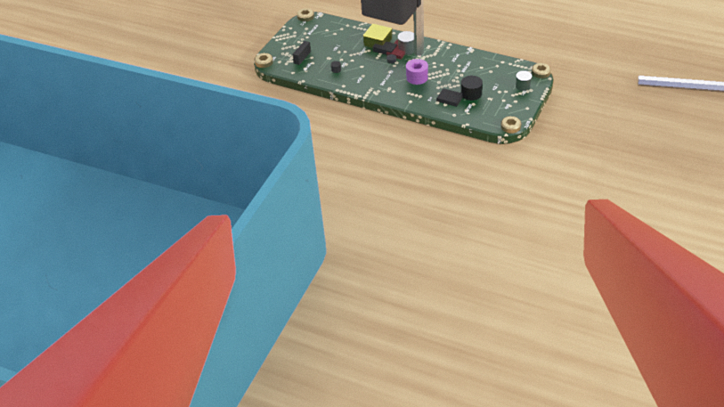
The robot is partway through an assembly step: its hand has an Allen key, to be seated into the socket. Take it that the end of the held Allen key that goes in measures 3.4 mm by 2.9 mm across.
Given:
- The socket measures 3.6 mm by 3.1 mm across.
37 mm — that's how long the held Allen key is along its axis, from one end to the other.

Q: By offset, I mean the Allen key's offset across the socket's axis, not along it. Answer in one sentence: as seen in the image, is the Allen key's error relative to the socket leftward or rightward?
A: Its error is rightward.
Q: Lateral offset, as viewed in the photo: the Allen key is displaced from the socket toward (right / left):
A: Right
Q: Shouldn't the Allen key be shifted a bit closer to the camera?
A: Yes
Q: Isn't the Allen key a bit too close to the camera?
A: No
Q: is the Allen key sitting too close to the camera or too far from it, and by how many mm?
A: too far from the camera, 2.0 mm
